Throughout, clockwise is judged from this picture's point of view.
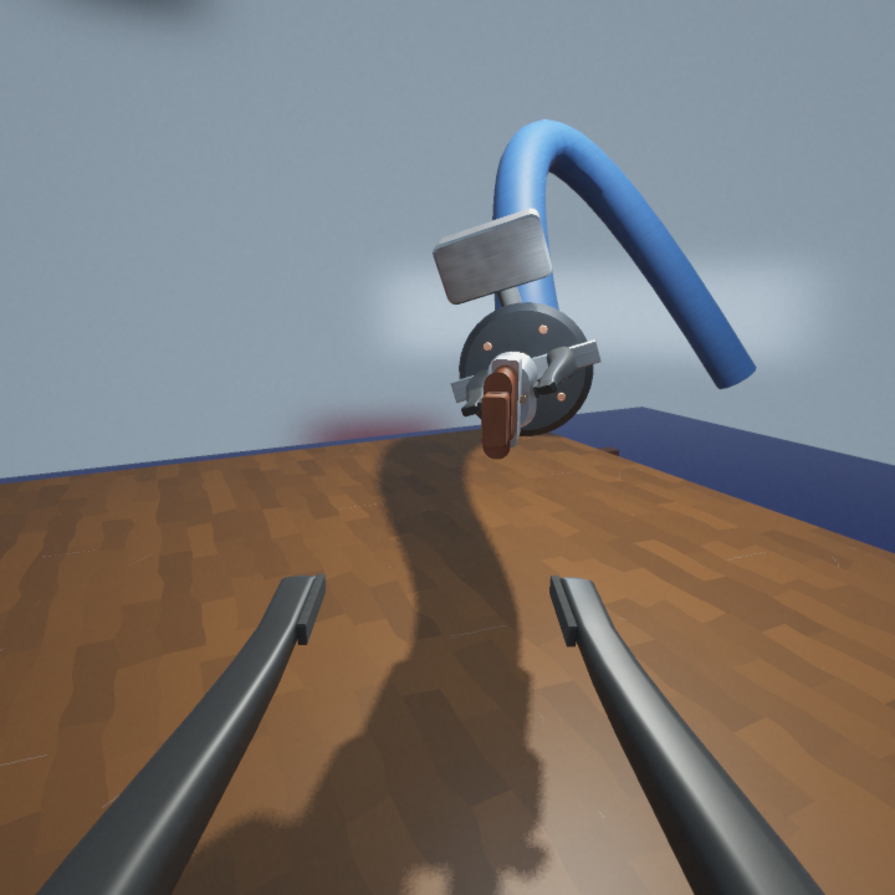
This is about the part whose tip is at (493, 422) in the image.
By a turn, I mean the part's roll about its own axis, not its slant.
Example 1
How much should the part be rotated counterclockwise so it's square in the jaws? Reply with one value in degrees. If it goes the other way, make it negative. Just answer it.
17
